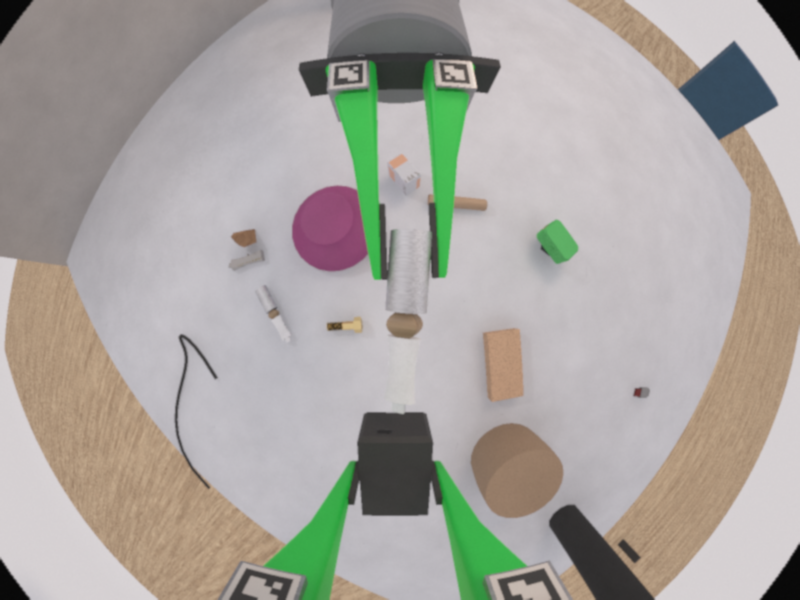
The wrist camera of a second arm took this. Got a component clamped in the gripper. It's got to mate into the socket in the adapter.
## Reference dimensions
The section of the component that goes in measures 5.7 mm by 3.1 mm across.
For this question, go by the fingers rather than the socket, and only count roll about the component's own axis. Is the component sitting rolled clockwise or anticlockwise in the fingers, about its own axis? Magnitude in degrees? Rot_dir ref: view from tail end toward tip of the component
Can't tell exactly from this view: probably between 49.0 deg clockwise and 15.0 deg clockwise. I'd look again from closer, or from another side.

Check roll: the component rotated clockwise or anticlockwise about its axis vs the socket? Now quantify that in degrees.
Can't tell exactly from this view: probably between 26.0 deg clockwise and 9.0 deg anticlockwise. I'd look again from closer, or from another side.

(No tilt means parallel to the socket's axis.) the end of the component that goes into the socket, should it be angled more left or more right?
right

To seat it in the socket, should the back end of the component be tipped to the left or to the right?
left

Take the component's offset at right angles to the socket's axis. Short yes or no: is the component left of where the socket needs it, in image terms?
No
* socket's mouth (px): (384, 431)
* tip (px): (398, 411)
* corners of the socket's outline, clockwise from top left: (377, 429), (391, 429), (391, 433), (376, 433)
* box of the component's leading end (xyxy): [390, 408, 406, 414]
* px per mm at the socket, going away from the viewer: 1.1
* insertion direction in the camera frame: [0.00, 1.00, 0.07]
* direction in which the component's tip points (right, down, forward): [-0.07, 0.99, 0.08]
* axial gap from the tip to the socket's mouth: 9.5 mm
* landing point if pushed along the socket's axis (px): (398, 431)
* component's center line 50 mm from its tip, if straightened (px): (398, 289)
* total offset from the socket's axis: 5.9 mm
